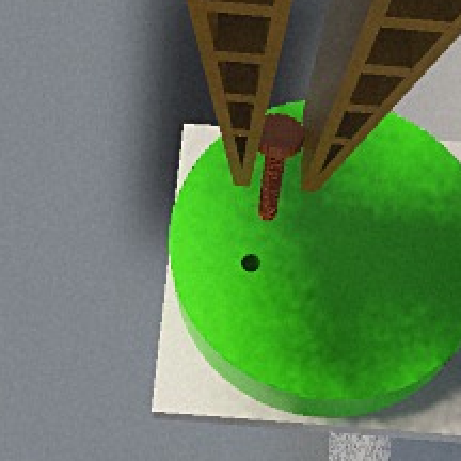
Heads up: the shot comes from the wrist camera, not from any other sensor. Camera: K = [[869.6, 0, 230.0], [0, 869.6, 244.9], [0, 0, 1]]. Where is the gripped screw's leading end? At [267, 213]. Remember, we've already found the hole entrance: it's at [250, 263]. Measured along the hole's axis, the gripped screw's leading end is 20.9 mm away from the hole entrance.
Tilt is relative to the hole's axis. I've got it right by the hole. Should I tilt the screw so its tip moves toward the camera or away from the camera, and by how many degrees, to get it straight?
Tip away from the camera, 18°
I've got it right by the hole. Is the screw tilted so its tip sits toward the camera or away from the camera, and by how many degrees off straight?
Tip toward the camera, 18°
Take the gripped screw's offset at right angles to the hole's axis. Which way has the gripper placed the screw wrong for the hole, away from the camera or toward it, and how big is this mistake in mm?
Away from the camera, 2.9 mm.
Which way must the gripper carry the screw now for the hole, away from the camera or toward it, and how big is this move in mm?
Toward the camera, 2.9 mm.
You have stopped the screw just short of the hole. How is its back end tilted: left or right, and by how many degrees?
Right, 2°
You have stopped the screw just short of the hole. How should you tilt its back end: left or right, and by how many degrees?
Left, 2°
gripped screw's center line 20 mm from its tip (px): [277, 142]
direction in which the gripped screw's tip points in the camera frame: [-0.06, 0.64, 0.77]
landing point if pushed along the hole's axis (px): [263, 252]
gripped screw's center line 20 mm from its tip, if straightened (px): [271, 168]
